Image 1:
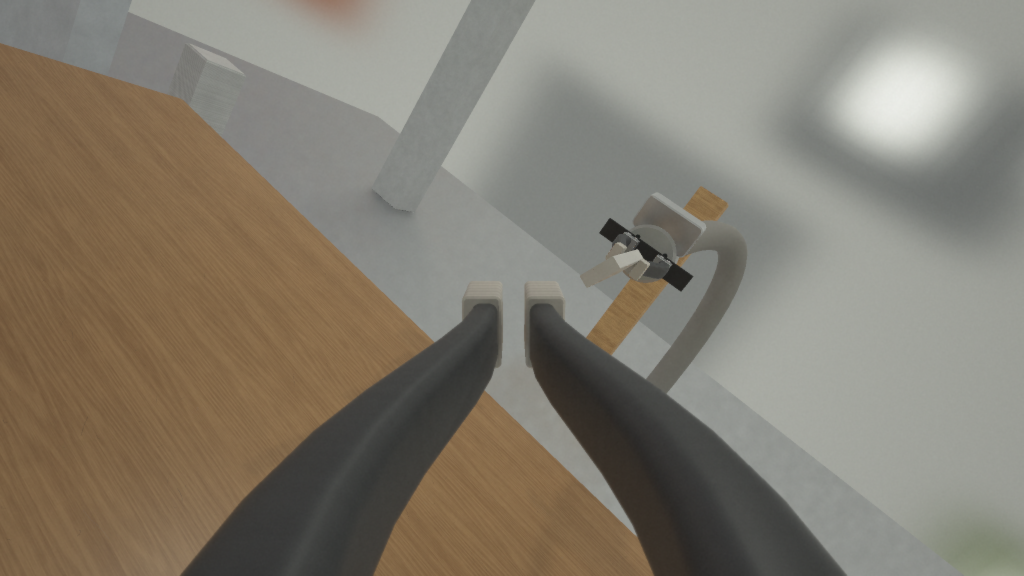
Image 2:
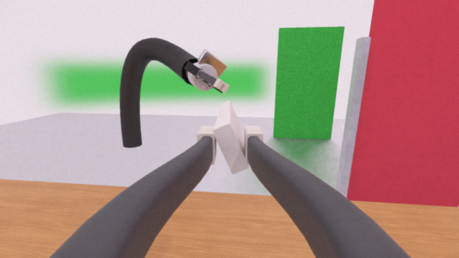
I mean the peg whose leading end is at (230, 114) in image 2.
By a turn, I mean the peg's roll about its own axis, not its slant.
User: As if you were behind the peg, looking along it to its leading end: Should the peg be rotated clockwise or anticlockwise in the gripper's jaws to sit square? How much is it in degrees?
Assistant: 23° clockwise

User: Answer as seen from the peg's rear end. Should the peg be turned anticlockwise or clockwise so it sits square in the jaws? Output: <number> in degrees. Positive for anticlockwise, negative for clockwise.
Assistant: -23

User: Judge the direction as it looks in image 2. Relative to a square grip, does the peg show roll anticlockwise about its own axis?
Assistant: Yes
